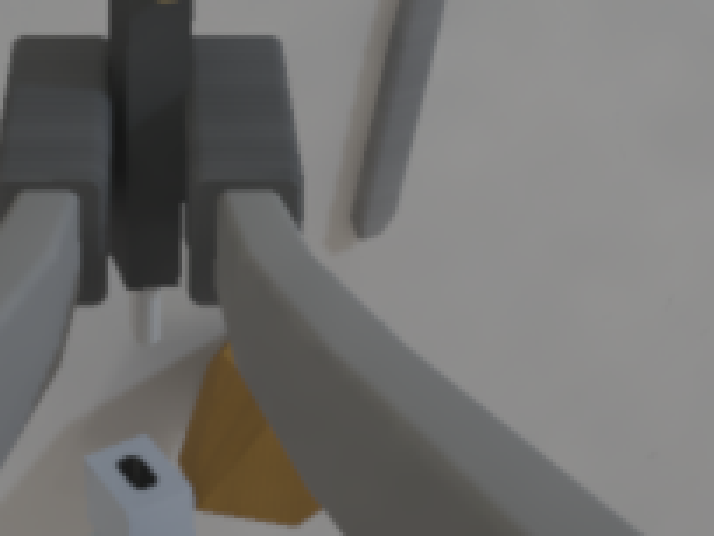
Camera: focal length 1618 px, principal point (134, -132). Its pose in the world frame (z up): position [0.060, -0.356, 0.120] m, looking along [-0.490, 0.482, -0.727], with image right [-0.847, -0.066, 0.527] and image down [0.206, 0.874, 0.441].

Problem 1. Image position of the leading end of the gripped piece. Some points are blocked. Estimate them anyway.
(143, 333)
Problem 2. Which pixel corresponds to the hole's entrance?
(137, 472)
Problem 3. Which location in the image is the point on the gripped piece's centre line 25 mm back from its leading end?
(149, 35)
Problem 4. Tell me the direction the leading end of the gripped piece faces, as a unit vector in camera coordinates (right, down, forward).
[-0.02, 0.98, 0.22]
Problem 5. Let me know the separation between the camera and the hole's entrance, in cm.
14.1 cm
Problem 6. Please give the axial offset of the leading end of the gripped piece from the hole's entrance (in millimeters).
12.2 mm
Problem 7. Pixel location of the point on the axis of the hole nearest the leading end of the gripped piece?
(128, 343)
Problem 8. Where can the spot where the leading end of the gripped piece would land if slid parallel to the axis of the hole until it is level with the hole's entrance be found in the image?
(151, 460)
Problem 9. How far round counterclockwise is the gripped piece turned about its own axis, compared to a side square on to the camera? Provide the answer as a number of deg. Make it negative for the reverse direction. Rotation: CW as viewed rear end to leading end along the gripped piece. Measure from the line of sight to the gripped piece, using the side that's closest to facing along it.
14
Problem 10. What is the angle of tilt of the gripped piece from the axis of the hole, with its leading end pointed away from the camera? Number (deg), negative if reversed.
-5
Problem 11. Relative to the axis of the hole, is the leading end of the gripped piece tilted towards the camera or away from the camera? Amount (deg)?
Towards, 5°
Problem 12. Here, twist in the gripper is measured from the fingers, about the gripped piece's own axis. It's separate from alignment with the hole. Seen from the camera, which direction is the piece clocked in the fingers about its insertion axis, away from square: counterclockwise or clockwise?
counterclockwise
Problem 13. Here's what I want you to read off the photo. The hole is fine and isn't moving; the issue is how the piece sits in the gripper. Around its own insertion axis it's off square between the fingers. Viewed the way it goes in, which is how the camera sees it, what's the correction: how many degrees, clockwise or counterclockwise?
14 degrees clockwise
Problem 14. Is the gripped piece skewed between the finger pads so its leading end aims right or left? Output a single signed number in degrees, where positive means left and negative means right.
1
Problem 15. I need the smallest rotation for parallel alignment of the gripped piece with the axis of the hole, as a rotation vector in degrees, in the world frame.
[-2, -1, 6]
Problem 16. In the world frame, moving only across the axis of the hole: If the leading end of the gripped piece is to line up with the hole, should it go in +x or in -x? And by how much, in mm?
+x, 1.7 mm
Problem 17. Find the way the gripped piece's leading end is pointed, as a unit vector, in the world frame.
[0.11, 0.96, 0.27]
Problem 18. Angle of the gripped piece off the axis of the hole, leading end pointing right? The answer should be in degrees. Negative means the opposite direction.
-4
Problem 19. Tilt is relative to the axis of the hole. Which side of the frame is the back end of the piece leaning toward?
Right
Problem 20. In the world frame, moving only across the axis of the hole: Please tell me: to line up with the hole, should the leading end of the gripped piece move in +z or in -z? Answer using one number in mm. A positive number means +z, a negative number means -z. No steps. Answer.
0.5
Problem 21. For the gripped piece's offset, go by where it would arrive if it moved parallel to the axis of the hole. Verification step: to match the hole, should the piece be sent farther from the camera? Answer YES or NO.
NO
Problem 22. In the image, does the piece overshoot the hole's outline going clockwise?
Yes.
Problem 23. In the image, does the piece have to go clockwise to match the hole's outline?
No.
